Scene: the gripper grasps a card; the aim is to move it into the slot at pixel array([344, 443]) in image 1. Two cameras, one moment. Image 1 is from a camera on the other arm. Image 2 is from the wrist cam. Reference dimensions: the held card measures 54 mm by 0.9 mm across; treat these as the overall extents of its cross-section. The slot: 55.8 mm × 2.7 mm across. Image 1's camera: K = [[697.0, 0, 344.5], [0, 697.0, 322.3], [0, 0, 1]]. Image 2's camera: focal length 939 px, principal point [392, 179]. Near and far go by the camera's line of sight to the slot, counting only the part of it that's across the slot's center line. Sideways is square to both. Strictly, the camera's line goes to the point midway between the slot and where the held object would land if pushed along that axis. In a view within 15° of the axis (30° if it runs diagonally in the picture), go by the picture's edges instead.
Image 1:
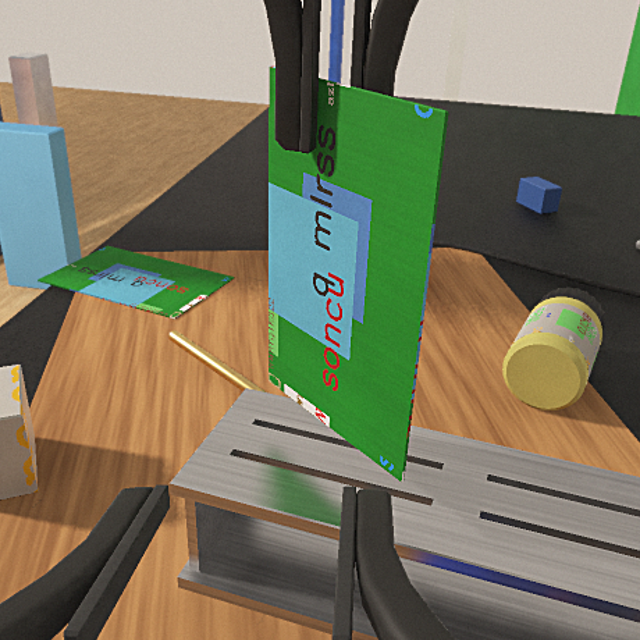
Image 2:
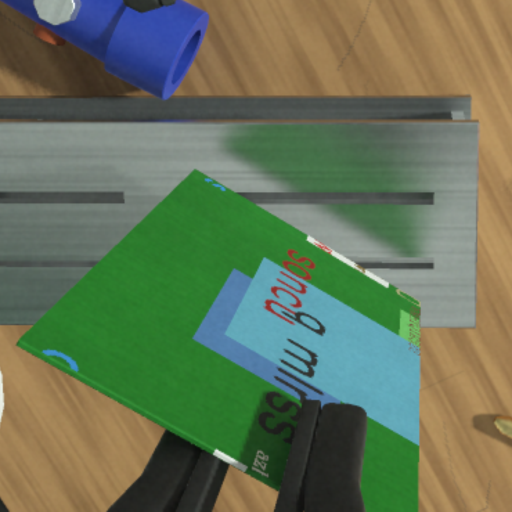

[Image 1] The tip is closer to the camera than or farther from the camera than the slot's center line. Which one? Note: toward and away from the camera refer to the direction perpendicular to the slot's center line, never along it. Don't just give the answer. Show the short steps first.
Image 1: tip at [329, 426], slot at [344, 443]
Image 2: tip at [308, 237], slot at [307, 262]
Let g be the gap along the axis, d the offset away from image 1's camera, and s the offset to the right in image 1
s ≈ -4.4 mm
In image 1 it looks 4.0 mm out along the axis: 0.79 g + 0.62 d + 0.01 s = 4.0
In image 2 it looks -1.7 mm across the axis (right is positive): 0.59 d - 0.81 s = -1.7
Solving: g = 12.1 mm, d = -8.9 mm
=> closer
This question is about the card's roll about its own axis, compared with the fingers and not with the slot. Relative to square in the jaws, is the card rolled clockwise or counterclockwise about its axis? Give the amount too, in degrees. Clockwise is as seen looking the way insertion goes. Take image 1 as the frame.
clockwise, 32 deg
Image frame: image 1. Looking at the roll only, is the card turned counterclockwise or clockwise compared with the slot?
clockwise
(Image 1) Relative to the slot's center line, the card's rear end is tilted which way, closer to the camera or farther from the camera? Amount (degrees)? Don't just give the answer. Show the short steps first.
If it were straight, the card would be seen about 53° from end-on
It's seen about 53° from end-on
Its rear end leans 53 - 53 = 0°
=> 0 deg
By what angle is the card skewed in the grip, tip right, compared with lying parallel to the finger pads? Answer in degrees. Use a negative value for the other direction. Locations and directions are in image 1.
0
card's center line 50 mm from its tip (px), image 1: [339, 249]
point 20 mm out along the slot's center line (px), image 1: [348, 383]
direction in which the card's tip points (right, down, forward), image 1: [-0.05, 0.88, 0.47]
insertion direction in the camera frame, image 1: [-0.05, 0.88, 0.47]
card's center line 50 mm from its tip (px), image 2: [269, 334]
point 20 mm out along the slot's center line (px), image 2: [295, 295]
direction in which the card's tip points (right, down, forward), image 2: [0.03, -0.24, 0.97]
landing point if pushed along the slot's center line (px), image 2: [314, 221]
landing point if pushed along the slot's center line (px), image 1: [327, 462]
